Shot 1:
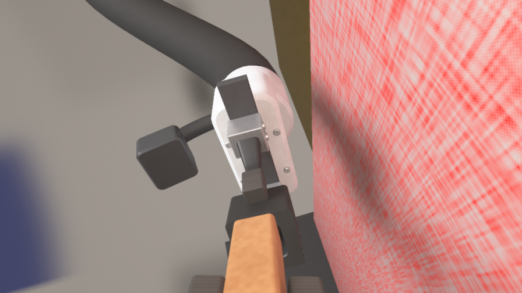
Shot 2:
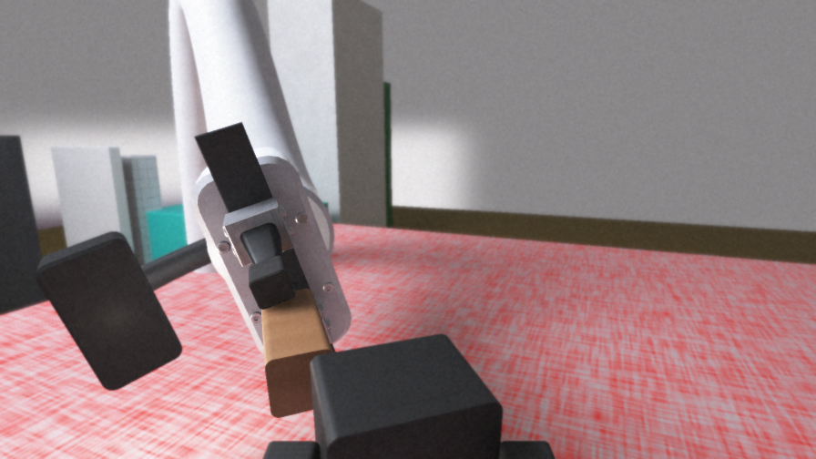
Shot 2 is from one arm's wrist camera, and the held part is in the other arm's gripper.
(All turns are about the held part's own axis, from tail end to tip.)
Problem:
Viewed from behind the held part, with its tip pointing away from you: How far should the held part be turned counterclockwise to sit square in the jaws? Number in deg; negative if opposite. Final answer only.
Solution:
-15

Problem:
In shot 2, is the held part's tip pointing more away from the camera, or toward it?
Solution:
toward
